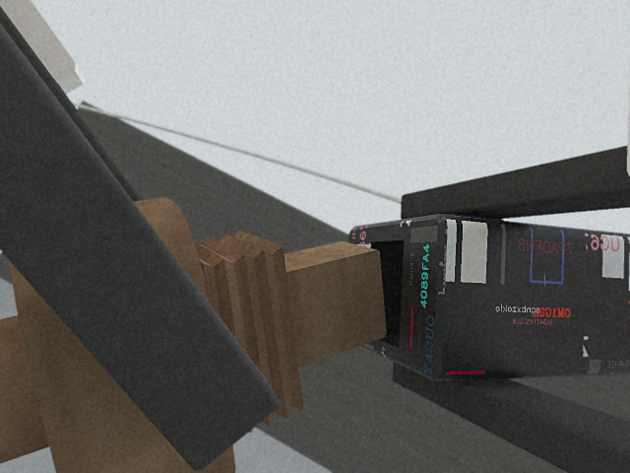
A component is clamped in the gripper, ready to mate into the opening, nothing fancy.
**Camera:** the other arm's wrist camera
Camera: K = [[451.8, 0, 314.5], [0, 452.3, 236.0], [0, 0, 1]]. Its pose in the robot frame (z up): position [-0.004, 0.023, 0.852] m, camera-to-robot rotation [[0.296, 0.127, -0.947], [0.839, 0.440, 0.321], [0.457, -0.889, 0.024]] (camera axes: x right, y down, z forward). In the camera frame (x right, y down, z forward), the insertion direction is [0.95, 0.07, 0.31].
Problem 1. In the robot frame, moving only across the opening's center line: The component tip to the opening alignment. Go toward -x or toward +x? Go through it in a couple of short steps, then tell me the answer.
Move toward the bottom of the picture ≈ 0.8 mm, along [0.22, 0.37, -0.91]
Move further from the camera ≈ -2.0 mm, along [-0.98, 0.08, -0.20]
x: 0.8 × 0.22 + -2.0 × -0.98 = 2.1 mm
Final answer: +x

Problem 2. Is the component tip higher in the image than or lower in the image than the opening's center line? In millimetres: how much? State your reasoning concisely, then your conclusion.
Tip at (365,286), opening at (383,290)
Gap along the axis ≈ 3.7 mm
Pushed straight in, it lands at (379,287)
Its miss has a component of 3.4 px toward the top of the picture
Scale that way ≈ 4.15 px/mm
Offset = 3.4 / 4.15 = 0.8 mm
Final answer: 0.8 mm higher

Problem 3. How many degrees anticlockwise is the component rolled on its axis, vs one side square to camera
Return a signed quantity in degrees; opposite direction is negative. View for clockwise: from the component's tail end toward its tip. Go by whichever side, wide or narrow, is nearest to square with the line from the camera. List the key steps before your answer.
Across its tip, its midline runs from (362,246) to (369,324)
Square to the camera, that would run from (354,247) to (377,326)
So it's rolled about 21° clockwise
Final answer: -21

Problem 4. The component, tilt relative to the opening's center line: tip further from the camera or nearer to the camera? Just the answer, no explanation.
Further

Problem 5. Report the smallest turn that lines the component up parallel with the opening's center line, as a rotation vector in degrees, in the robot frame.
[-14, 4, -10]

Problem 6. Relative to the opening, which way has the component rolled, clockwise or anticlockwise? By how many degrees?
10 deg clockwise

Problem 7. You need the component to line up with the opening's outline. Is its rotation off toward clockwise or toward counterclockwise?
It's off toward clockwise.

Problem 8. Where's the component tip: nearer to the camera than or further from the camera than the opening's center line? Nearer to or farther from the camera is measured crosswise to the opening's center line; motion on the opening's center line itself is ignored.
Further

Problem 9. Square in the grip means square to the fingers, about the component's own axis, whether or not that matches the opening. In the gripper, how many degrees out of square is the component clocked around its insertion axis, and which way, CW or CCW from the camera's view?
2° CW

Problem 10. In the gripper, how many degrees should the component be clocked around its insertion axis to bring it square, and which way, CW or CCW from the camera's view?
2° CCW

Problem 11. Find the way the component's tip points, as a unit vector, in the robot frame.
[-0.19, 0.79, 0.58]

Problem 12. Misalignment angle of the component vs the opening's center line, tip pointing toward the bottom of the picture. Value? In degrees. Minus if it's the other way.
-16

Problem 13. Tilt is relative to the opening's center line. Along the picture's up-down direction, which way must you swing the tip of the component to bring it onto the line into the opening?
Downward

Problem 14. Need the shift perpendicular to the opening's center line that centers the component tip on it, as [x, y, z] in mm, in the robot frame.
[2.2, 0.1, -0.3]

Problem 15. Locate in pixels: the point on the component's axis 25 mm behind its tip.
(271,313)

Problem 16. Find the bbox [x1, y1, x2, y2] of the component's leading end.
[346, 242, 386, 333]

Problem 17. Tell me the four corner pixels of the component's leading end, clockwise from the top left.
(346,242), (379,251), (386,333), (354,316)

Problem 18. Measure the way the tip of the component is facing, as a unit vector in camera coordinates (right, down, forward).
[0.88, -0.19, 0.44]

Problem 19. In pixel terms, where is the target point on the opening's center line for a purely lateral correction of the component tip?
(369,289)

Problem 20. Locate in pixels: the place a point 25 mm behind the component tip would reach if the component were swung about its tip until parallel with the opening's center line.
(264,281)
